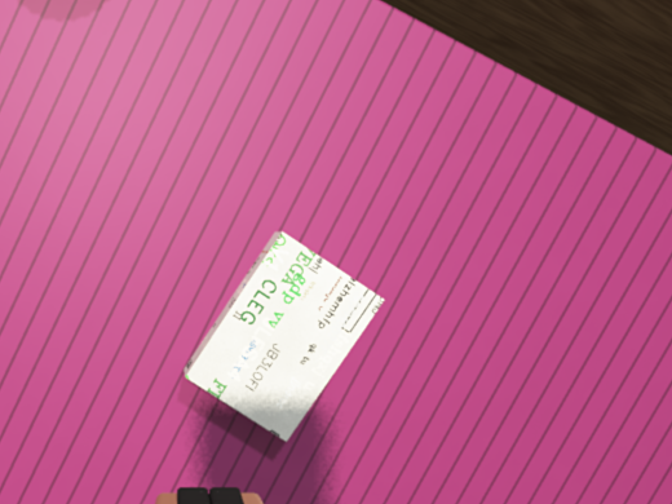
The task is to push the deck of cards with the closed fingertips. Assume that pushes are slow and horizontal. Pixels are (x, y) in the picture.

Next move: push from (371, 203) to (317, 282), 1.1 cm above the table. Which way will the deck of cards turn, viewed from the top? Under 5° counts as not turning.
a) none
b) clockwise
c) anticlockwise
a
